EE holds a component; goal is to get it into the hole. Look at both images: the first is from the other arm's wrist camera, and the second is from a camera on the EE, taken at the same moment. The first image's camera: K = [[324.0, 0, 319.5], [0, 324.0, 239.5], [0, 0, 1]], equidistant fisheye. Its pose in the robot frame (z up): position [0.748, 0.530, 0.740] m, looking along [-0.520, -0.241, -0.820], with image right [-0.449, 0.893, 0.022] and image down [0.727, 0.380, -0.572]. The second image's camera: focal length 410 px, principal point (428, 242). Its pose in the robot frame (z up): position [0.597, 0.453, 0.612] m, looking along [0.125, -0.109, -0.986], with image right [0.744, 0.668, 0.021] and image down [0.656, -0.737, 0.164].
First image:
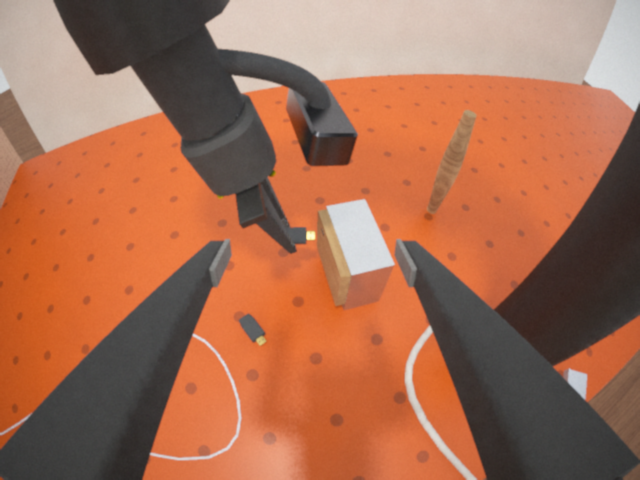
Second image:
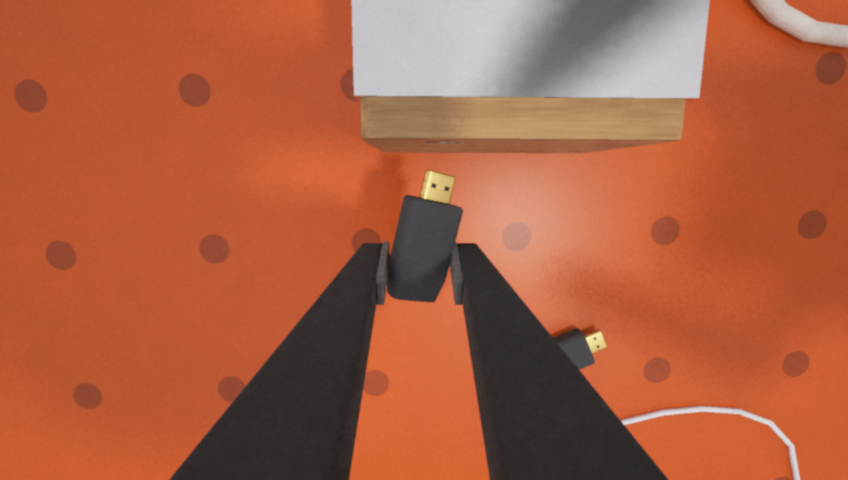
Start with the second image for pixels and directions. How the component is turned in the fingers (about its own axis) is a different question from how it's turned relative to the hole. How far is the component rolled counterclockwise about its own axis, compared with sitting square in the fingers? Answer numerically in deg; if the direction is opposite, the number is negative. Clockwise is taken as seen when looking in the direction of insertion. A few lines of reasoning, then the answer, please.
Across its tip, its midline runs from (426, 169) to (455, 176)
Square in the fingers, that would run from (424, 169) to (457, 177)
So it's rolled about 24° clockwise
Answer: -24

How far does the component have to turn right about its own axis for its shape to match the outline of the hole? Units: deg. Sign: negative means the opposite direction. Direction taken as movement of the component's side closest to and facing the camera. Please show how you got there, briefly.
Across its tip, its midline runs from (426, 169) to (455, 176)
Matched to the hole, that would run from (424, 169) to (457, 177)
So it's rolled about 24° right
Answer: -24

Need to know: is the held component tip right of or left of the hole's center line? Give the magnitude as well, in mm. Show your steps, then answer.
Tip at (441, 173), hole at (443, 142)
Gap along the axis ≈ 7.1 mm
Pushed straight in, it lands at (441, 143)
Its miss has a component of 1.4 px left
Scale that way ≈ 4.24 px/mm
Offset = 1.4 / 4.24 = 0.3 mm
Answer: left, 0.3 mm

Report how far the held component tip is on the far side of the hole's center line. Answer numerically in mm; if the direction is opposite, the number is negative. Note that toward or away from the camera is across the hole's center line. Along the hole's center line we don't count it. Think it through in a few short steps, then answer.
The second image: tip at (441, 173), hole at (443, 142)
The first image: tip at (314, 235), hole at (322, 231)
Let g be the gap along the axis, d the offset away from the second image's camera, and s the offset to the right in the second image
s ≈ -0.3 mm
In the second image it looks 7.3 mm out along the axis: 1.0 g + 0.08 d = 7.3
In the first image it looks 1.9 mm across the axis (down is positive): 0.62 d + 0.79 s = 1.9
Solving: g = 7.0 mm, d = 3.4 mm
Answer: 3.4

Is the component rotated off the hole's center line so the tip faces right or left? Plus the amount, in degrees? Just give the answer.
right, 13 deg

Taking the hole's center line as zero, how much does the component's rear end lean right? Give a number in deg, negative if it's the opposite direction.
-13

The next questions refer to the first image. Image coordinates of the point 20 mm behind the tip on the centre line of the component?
(291, 235)

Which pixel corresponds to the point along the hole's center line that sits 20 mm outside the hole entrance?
(300, 236)

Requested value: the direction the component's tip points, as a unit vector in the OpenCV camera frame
[1.00, -0.01, 0.04]

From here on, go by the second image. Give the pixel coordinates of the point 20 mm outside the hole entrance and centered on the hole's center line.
(442, 227)

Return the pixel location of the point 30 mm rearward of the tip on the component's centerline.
(413, 289)

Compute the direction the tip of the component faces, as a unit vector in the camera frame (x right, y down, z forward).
[0.23, -0.96, -0.15]

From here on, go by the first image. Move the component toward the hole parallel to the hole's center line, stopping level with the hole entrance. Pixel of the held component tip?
(322, 234)
